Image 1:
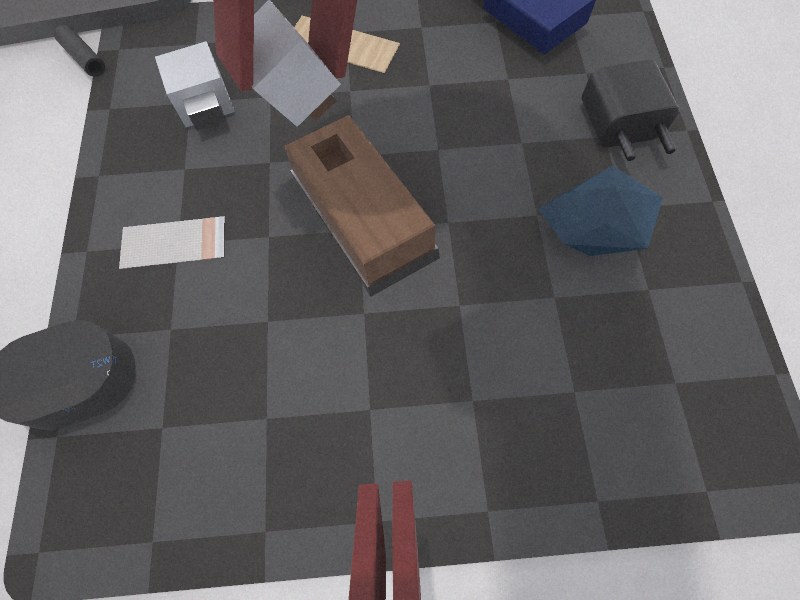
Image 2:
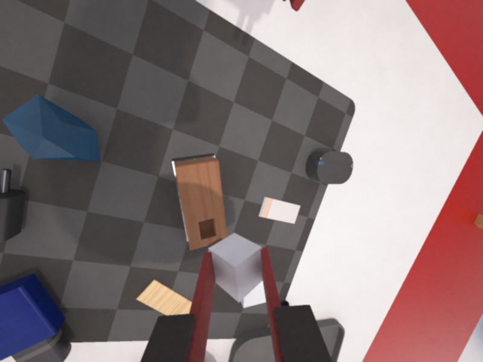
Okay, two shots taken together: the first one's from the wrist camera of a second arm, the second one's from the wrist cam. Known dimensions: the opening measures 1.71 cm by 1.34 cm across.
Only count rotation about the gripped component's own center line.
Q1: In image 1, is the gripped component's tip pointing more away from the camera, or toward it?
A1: away
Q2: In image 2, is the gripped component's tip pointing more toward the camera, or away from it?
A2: away
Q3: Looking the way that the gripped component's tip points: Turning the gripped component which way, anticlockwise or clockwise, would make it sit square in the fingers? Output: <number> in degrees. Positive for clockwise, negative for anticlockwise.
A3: 0
